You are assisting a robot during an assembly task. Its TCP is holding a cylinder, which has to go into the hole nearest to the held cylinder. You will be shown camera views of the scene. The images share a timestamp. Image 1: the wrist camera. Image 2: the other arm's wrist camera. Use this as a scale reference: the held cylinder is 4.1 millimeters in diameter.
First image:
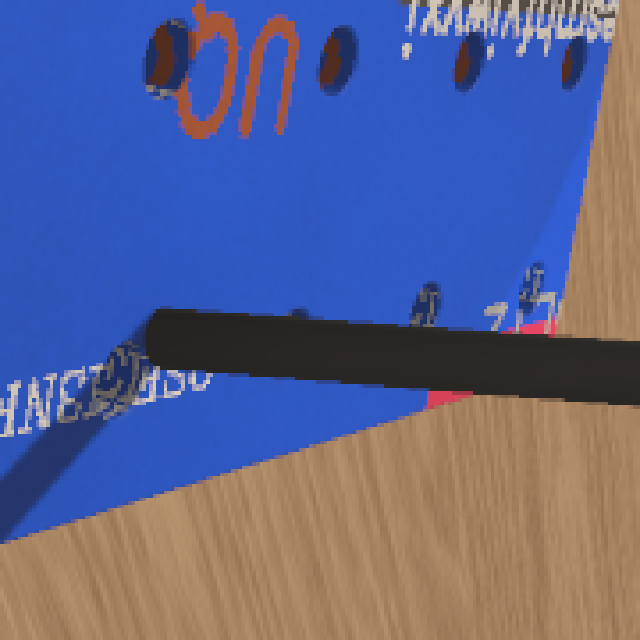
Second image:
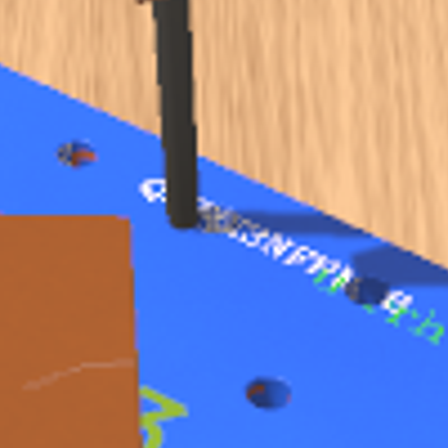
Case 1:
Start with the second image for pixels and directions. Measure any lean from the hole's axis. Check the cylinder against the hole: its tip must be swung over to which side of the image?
Left
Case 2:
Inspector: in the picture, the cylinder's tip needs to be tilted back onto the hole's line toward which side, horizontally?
Left
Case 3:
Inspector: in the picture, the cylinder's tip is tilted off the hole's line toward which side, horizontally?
Right
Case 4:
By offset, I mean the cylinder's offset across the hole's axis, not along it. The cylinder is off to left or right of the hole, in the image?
Left
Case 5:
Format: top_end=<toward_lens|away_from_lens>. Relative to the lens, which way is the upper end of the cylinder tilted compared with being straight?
top_end=toward_lens
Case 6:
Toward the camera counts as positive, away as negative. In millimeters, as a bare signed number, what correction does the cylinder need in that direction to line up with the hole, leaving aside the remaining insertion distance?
-0.7
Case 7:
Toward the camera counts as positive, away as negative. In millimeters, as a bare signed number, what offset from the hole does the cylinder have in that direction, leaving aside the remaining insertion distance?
0.7
